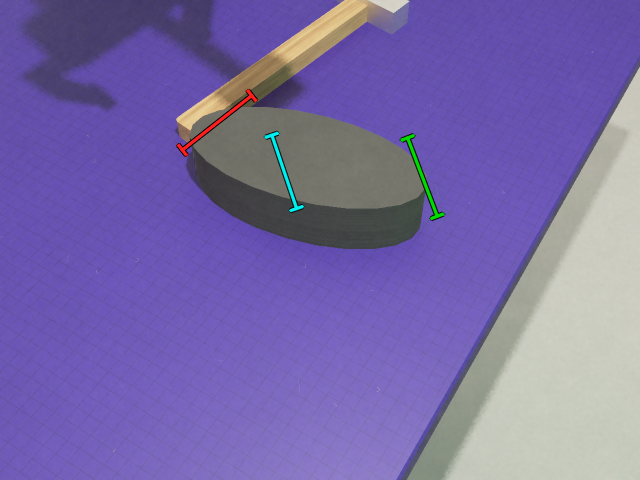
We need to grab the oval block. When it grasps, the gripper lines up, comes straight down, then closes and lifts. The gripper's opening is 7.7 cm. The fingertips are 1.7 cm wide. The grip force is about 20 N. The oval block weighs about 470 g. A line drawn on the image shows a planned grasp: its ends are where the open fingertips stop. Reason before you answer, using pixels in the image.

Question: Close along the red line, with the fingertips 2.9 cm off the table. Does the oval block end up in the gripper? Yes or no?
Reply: Open fingertips: (182, 149) and (251, 95)
Way in: clear.
The fingers overlap it by 1.6 cm from their tips.
They meet a corner or a slope.
That's too steep for friction to hold.
Answer: No
